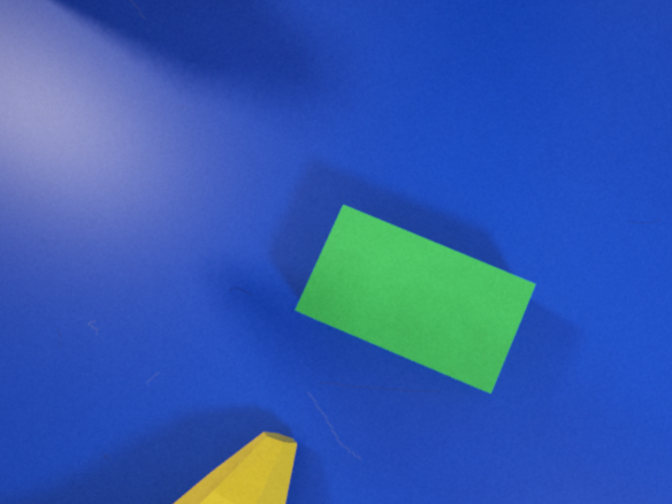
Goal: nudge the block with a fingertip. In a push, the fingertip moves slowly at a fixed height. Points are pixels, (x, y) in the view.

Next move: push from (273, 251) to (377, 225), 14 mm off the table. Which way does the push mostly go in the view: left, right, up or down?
right

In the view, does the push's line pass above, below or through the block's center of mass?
Above it

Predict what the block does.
It slides, and turns clockwise by about 25° (seen from above).
